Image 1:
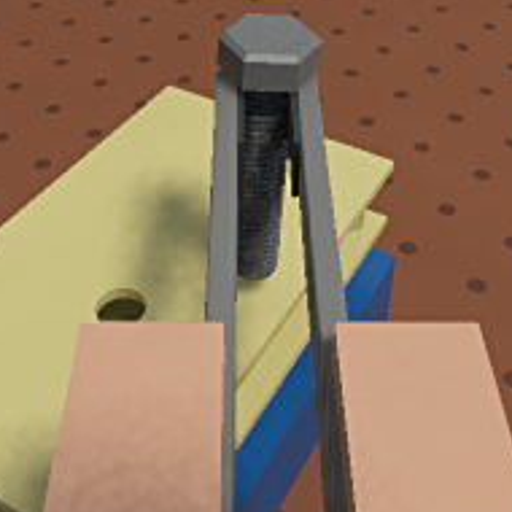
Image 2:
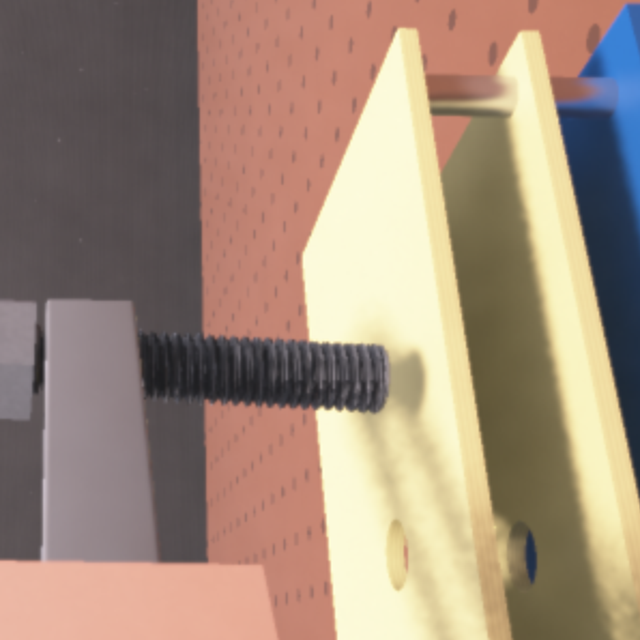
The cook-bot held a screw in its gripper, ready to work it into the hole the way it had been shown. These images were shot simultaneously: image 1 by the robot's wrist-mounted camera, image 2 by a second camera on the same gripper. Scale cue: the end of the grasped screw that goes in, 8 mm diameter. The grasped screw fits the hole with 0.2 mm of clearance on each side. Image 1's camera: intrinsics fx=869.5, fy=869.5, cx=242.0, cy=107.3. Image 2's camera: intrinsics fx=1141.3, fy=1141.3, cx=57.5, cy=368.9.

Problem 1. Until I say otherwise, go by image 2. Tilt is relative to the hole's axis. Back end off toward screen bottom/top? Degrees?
Toward screen top, 2°
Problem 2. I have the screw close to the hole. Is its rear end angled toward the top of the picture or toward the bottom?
Top
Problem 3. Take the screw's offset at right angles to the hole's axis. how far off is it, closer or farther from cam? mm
closer, 10 mm
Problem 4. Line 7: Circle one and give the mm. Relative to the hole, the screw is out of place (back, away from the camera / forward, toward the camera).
Forward, toward the camera, 10 mm
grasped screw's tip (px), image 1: (253, 264)
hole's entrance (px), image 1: (120, 307)
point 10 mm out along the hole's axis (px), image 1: (115, 263)
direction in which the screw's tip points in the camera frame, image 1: [-0.05, 0.82, 0.57]
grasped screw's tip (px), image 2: (380, 379)
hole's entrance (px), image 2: (396, 555)
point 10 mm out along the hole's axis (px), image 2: (312, 553)
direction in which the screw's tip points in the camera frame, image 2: [1.00, 0.06, 0.04]
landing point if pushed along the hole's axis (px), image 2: (423, 379)
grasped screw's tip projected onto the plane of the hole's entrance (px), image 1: (253, 284)
